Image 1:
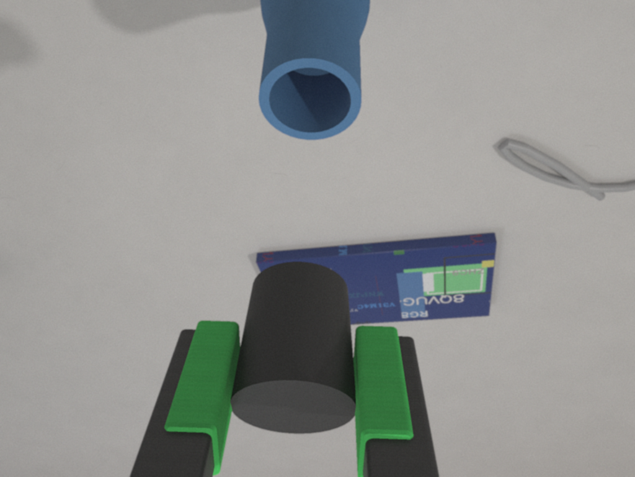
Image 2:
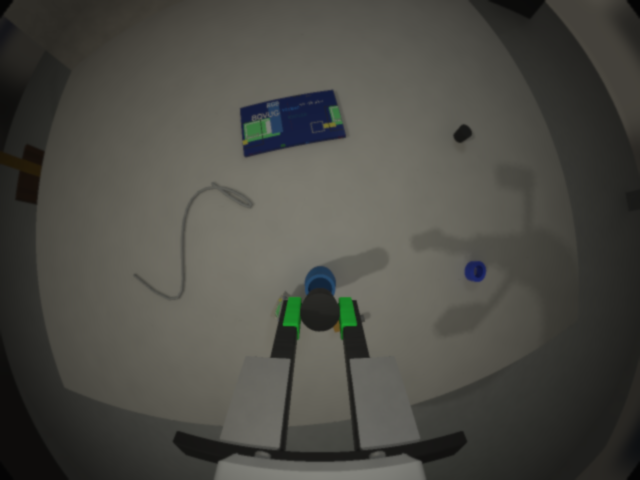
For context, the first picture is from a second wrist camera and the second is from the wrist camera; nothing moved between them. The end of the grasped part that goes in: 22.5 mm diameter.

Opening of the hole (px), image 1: x=310, y=101
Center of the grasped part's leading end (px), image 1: x=300, y=290
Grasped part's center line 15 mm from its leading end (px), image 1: x=296, y=351
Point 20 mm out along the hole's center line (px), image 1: x=307, y=151
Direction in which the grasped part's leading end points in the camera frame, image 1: [0.03, -0.77, 0.64]
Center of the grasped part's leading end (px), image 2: x=320, y=302
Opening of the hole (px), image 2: x=320, y=289
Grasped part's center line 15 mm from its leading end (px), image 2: x=320, y=307
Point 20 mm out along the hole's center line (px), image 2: x=320, y=292
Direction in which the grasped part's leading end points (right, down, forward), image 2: [0.00, 0.02, 1.00]
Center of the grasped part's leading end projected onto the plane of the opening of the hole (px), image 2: x=320, y=289
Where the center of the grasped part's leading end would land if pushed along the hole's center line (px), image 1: x=310, y=101

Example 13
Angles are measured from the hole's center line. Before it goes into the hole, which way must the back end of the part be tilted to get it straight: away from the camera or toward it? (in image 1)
The back end must be tilted 3° away from the camera.

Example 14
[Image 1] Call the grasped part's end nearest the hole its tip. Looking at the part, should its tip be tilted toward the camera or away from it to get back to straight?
toward

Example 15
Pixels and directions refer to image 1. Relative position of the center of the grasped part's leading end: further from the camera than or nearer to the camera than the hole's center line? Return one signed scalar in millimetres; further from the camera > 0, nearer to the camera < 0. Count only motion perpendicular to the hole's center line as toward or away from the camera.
0
